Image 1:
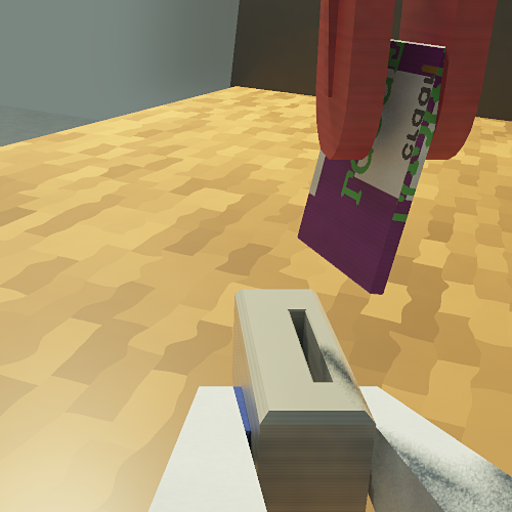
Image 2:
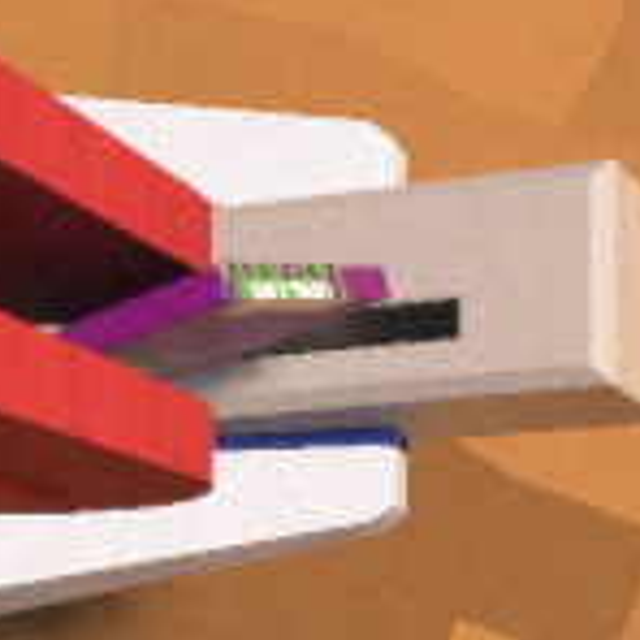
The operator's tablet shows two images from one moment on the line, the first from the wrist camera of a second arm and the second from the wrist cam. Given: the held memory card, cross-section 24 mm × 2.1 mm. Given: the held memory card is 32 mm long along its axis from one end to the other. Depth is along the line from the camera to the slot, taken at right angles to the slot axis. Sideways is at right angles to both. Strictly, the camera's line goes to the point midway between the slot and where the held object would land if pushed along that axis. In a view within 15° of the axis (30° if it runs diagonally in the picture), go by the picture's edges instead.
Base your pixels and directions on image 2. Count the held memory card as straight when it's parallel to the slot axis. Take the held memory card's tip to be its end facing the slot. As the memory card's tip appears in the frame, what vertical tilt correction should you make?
Tip tilted down
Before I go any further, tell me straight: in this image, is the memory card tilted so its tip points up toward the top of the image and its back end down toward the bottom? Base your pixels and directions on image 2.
Yes
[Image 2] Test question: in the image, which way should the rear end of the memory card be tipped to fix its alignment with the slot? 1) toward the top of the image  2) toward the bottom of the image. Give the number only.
1
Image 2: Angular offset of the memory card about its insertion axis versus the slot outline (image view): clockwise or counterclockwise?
counterclockwise
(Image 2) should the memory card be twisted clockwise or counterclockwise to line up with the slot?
clockwise
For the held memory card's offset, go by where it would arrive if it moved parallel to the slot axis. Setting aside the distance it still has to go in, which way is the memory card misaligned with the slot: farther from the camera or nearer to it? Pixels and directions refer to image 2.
Nearer
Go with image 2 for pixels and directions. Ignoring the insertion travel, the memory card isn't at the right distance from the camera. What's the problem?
It's too close to the camera.
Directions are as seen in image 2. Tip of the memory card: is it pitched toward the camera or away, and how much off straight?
Away, 8°
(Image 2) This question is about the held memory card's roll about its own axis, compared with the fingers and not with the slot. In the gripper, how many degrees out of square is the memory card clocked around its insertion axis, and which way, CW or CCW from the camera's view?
15° CCW
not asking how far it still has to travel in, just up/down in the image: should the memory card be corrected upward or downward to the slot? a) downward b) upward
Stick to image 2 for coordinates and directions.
b
